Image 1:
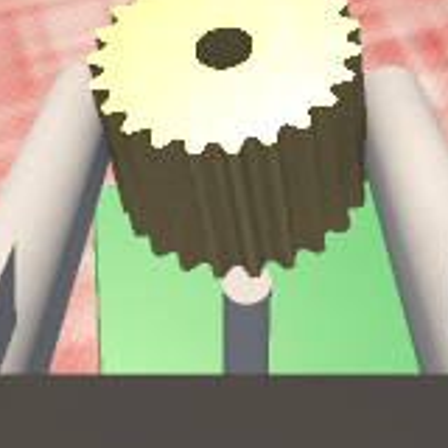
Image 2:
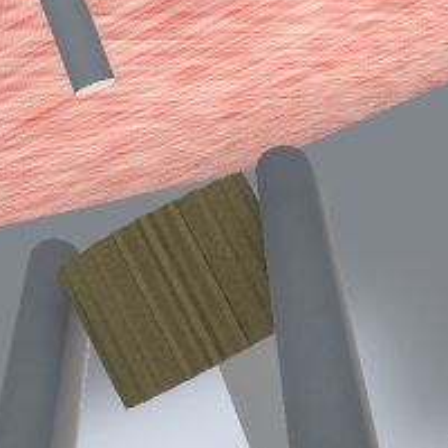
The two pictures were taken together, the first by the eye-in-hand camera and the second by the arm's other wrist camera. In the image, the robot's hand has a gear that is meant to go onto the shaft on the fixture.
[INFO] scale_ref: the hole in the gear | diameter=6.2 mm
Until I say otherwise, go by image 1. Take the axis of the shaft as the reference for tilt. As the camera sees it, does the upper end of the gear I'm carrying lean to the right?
No
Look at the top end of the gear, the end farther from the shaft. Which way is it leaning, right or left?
Left
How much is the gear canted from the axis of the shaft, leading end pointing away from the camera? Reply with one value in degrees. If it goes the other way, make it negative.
-0.7
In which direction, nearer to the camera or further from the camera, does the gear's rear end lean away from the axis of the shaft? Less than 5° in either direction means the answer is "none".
none
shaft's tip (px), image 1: (246, 282)
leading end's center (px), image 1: (245, 172)
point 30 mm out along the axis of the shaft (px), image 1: (249, 118)
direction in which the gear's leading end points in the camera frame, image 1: [0.09, 0.76, 0.64]
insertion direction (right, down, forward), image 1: [-0.03, 0.75, 0.66]
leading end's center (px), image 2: (150, 222)
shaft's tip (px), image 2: (95, 87)
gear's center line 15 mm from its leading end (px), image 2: (202, 322)
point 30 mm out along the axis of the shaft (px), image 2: (173, 294)
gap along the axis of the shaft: 19.9 mm
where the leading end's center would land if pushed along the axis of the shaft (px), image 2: (99, 86)
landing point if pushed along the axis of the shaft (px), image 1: (243, 277)
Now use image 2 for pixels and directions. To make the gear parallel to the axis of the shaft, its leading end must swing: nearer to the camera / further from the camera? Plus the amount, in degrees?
1.0° nearer
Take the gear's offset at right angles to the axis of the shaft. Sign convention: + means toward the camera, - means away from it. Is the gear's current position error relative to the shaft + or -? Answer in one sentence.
The error is -.
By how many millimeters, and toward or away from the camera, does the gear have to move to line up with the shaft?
0.7 mm toward the camera.
